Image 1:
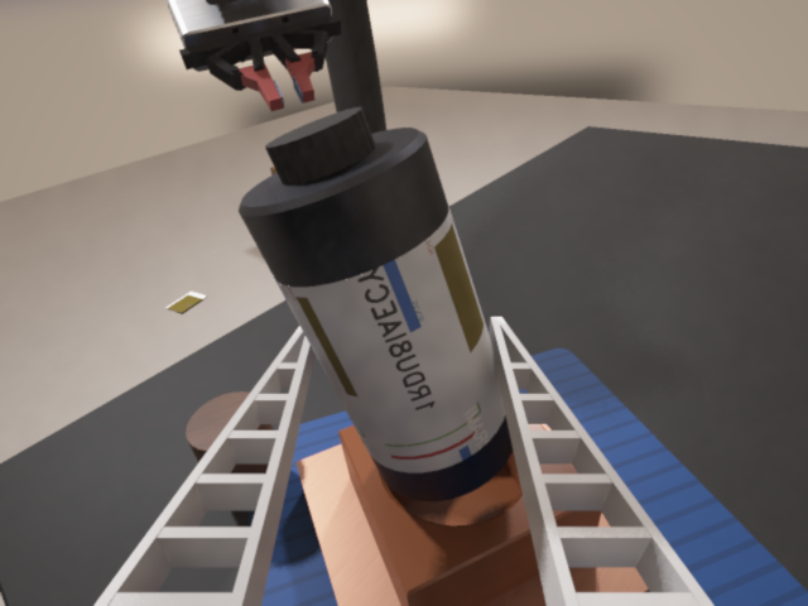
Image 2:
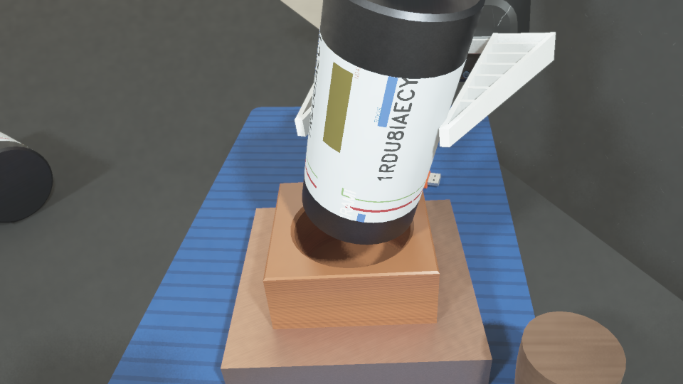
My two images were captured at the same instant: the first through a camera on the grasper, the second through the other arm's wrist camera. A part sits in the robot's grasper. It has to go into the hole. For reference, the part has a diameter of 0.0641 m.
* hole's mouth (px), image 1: [453, 455]
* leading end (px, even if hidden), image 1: [445, 440]
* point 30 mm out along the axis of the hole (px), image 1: [451, 410]
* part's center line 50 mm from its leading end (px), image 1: [409, 354]
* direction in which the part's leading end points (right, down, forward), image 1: [0.33, 0.82, 0.47]
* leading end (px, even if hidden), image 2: [358, 202]
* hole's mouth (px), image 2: [351, 224]
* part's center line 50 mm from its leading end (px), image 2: [373, 133]
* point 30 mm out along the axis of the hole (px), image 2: [349, 182]
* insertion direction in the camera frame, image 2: [0.06, 0.81, 0.58]
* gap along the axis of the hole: 14 mm
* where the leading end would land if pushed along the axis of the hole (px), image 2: [359, 222]
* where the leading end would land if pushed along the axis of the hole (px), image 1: [447, 461]
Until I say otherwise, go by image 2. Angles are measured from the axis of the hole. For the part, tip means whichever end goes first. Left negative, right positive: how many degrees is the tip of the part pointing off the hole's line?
-11°
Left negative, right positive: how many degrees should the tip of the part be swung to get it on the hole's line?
11°
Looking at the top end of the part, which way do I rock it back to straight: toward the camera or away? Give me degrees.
Away from the camera, 9°
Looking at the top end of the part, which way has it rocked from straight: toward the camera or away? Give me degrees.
Toward the camera, 9°
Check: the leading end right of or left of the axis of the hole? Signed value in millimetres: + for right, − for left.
4
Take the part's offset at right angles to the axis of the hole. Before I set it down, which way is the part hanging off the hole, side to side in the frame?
Right
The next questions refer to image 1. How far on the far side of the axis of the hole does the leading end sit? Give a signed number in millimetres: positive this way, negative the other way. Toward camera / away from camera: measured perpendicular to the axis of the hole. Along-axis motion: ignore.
-3
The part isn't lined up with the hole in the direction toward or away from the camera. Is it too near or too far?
Too near
